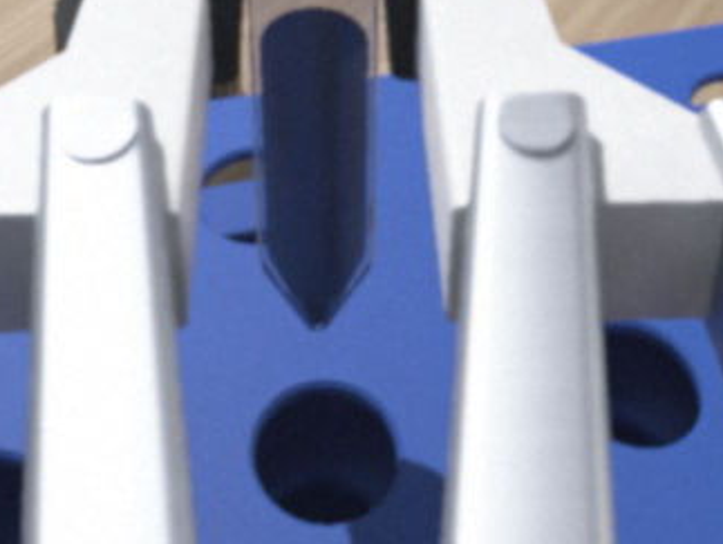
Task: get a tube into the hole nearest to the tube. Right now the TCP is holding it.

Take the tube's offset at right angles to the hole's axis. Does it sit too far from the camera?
Yes.

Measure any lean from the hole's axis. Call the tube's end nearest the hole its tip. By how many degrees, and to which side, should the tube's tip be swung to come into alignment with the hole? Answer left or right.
2 degrees, left

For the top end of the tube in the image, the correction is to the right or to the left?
right

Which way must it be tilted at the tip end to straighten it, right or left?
left

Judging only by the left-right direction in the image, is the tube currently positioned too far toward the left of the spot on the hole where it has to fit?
Yes

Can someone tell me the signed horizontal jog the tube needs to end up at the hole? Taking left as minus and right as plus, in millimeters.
+1.7 mm

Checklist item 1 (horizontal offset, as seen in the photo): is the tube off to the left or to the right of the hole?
Left
